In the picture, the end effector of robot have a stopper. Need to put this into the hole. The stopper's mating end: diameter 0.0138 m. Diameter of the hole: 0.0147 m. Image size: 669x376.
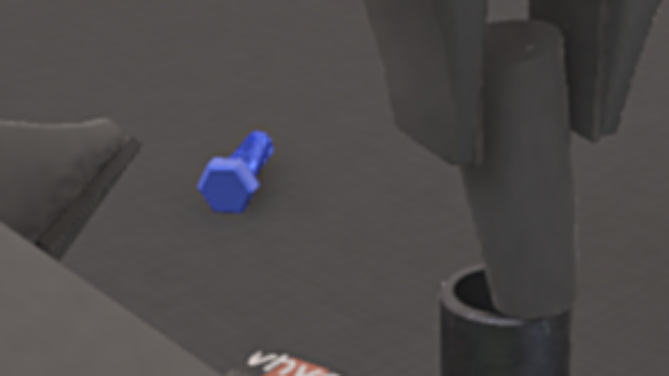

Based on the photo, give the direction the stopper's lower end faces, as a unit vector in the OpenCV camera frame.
[0.15, 0.77, 0.62]

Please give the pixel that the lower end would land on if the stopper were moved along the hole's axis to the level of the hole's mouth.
[536, 302]

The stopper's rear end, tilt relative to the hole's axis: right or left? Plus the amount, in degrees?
9 degrees left

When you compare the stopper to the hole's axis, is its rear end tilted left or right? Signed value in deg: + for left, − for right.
9

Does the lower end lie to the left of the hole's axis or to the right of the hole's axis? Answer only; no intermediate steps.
Right

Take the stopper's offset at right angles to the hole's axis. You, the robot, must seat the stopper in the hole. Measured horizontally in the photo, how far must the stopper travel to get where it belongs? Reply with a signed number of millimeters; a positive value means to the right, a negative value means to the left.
-3.9 mm

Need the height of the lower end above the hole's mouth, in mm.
1.2

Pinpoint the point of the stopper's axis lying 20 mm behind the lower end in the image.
[514, 153]

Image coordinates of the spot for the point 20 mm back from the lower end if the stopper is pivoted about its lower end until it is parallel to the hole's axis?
[541, 146]

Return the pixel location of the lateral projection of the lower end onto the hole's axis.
[507, 281]

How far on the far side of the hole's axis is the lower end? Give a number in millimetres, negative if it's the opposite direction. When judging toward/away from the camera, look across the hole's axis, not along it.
-3.6

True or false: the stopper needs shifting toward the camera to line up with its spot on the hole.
False

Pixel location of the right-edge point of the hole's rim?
[561, 291]

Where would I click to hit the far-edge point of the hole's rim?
[508, 266]

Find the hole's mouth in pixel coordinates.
[507, 289]

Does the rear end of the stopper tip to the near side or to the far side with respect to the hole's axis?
Near side

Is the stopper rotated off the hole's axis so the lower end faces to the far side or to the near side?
Far side

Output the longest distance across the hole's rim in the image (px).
110

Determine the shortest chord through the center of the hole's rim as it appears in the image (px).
49

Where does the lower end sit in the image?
[536, 294]

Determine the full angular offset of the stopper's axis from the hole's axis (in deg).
11
